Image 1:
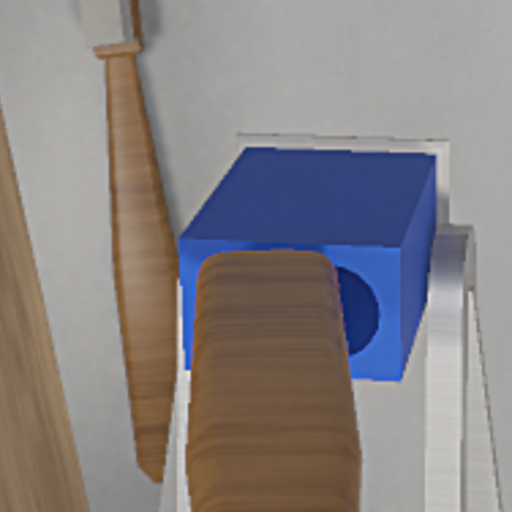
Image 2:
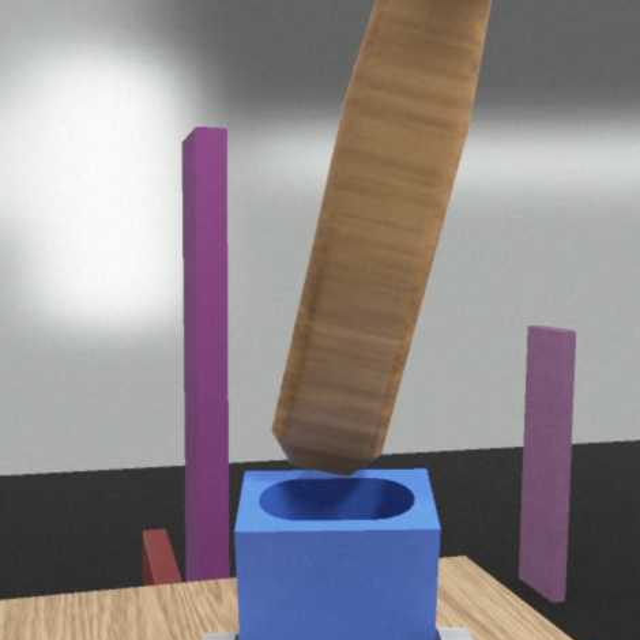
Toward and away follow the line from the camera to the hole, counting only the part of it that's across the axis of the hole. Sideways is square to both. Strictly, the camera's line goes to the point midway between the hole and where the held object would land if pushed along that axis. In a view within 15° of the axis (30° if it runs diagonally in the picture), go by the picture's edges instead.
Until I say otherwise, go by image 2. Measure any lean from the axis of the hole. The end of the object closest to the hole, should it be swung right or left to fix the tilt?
It should be swung right.
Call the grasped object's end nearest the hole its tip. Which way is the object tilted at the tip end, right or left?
Left
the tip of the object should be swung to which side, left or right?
right
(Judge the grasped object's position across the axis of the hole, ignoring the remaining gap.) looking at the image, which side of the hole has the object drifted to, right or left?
left
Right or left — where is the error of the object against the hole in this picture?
Left
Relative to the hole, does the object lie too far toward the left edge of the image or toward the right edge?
It lies too far toward the left edge.
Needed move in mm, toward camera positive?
6 mm
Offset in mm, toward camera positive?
-6 mm
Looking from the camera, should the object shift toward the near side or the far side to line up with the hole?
Near side
